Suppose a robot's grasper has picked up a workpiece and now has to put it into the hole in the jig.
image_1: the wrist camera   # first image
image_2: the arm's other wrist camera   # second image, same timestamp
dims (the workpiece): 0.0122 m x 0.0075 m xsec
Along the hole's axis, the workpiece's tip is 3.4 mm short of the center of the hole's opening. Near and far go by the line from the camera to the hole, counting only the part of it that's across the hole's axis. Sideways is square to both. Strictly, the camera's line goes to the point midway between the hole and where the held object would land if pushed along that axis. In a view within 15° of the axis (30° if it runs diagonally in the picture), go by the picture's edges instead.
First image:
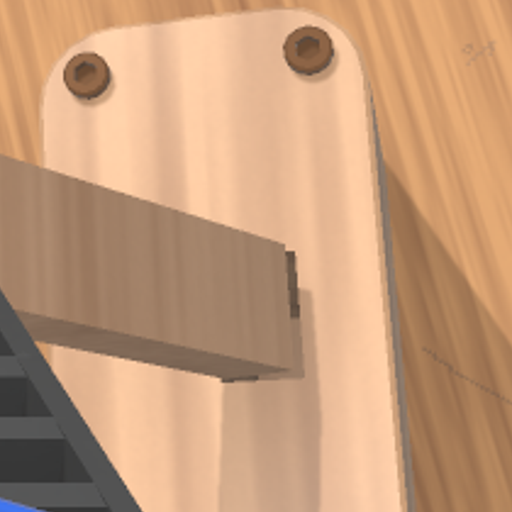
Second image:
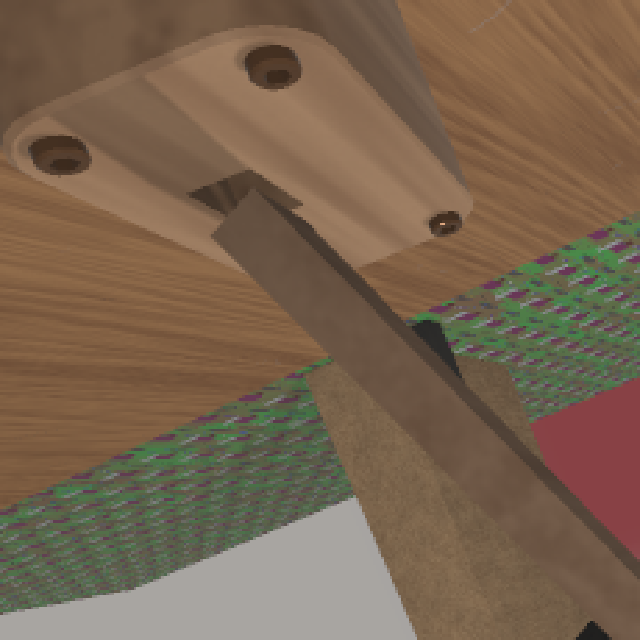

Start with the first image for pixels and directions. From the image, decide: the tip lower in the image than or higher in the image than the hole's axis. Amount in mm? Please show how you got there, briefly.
Tip at (254, 312), hole at (258, 316)
Gap along the axis ≈ 3.4 mm
Pushed straight in, it lands at (258, 318)
Its miss has a component of 1.6 px down in the image
Scale that way ≈ 10.08 px/mm
Offset = 1.6 / 10.08 = 0.2 mm
Answer: lower, 0.2 mm
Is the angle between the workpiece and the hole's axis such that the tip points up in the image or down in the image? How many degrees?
0°
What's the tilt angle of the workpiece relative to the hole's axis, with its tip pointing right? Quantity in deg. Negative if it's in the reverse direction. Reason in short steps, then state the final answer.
Tip at (254, 312)
30 mm back along its center line: (69, 264)
If it were straight, that would be at (212, 245)
The difference has a component of 148.9 px left
At about 12.19 px/mm, that's 148.9 / 12.19 = 12.2 mm
Its tail end leans asin(12.2 / 30) = 24° that way, so its tip points right
Answer: 24
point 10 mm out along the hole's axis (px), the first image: (246, 297)
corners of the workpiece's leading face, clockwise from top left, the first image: (216, 256), (284, 244), (294, 370), (224, 379)
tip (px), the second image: (260, 227)
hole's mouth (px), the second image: (248, 199)
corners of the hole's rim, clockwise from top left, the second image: (186, 194), (250, 168), (304, 204), (247, 227)
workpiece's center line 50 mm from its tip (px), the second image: (561, 532)
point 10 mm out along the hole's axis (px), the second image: (284, 283)
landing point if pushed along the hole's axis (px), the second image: (247, 199)
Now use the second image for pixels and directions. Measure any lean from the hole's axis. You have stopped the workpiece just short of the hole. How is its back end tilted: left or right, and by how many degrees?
Right, 22°
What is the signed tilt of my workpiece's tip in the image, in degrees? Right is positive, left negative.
-22°
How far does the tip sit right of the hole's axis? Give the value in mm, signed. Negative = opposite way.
-0.1
